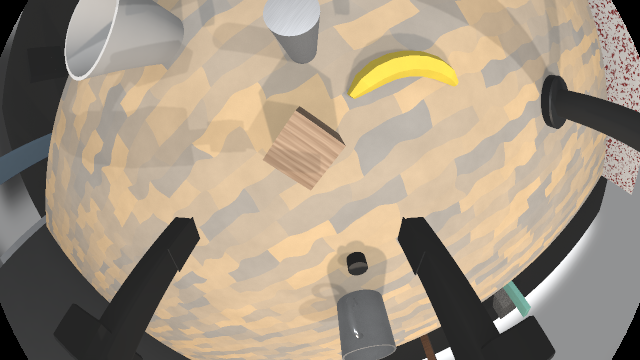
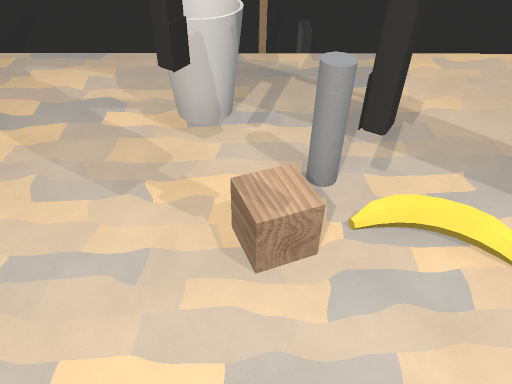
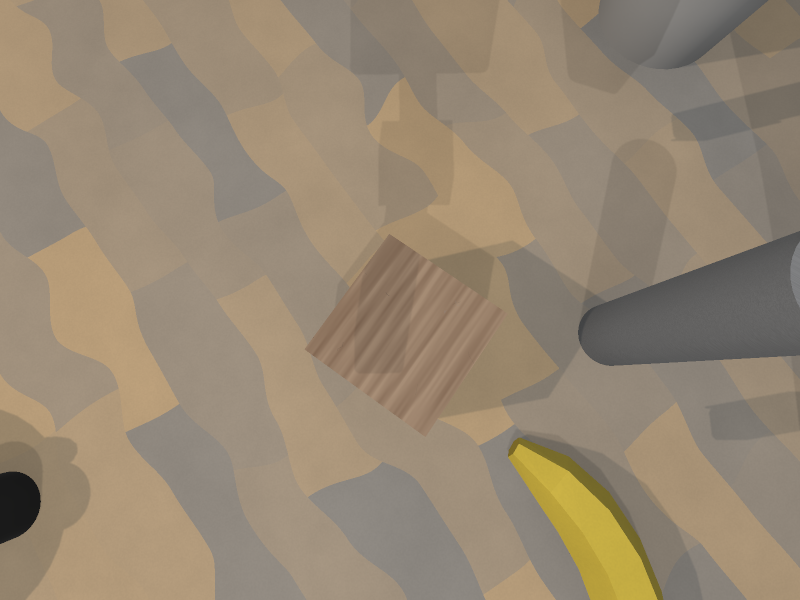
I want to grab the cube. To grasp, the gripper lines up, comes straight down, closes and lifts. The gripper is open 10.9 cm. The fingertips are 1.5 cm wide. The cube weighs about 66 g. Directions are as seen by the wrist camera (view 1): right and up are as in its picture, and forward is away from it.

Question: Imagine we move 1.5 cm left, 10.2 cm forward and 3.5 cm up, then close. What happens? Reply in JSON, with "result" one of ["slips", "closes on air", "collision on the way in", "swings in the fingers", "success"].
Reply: {"result": "slips"}

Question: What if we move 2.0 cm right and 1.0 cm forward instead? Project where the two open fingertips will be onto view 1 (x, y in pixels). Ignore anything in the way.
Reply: [235, 226] and [423, 222]

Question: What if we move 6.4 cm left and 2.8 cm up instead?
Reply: [124, 176] and [274, 173]

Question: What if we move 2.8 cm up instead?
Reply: [194, 176] and [401, 174]

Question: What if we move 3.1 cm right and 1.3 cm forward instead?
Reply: [255, 226] and [436, 220]

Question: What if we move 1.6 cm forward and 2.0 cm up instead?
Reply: [208, 189] and [391, 188]

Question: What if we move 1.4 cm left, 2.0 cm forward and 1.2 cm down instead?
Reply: [196, 237] and [364, 240]

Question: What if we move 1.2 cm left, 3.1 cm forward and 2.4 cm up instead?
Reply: [204, 182] and [366, 181]
